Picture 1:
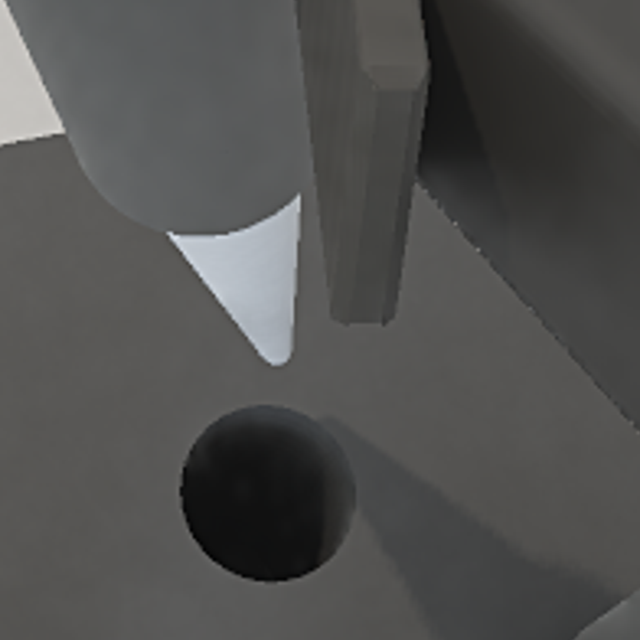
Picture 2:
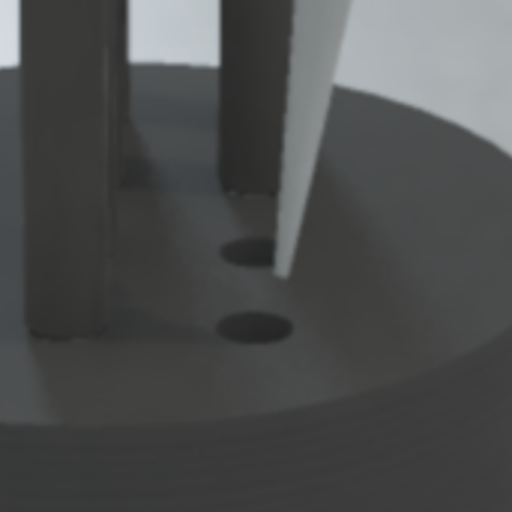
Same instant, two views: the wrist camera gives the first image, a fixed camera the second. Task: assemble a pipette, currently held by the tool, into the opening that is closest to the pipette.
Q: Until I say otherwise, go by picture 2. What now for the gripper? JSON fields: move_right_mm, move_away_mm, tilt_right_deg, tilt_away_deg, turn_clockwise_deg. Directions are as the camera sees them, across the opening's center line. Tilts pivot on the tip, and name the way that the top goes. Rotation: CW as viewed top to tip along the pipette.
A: {"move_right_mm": -3.8, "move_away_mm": 6.0, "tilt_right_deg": -8, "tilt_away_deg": -5, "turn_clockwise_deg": 0}
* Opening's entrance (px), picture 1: (268, 492)
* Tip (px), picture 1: (276, 349)
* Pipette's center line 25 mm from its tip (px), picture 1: (246, 254)
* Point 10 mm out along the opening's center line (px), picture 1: (282, 465)
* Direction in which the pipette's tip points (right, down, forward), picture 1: [0.16, 0.37, 0.92]
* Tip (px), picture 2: (281, 274)
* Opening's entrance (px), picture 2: (254, 328)
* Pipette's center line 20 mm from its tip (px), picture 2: (301, 142)
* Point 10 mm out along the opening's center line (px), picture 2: (255, 265)
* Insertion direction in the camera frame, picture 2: [0.01, 0.93, 0.38]
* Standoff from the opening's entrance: 11.2 mm
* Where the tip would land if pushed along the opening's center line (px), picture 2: (280, 345)
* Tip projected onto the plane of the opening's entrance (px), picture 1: (260, 385)
